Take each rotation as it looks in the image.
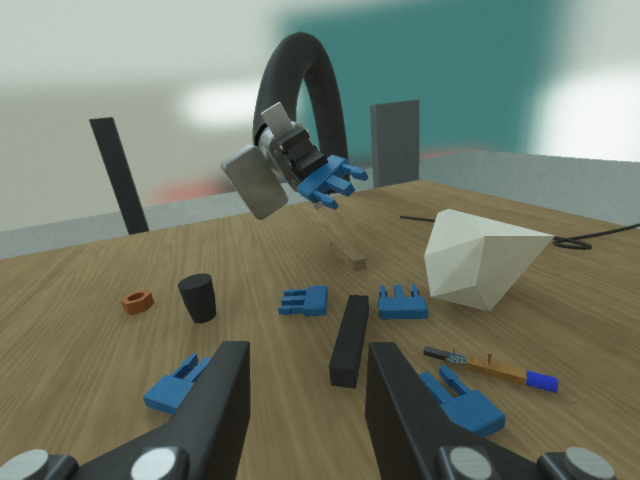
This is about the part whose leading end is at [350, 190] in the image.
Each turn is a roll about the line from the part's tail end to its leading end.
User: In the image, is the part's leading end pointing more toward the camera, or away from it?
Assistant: toward
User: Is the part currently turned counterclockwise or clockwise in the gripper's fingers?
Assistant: counterclockwise
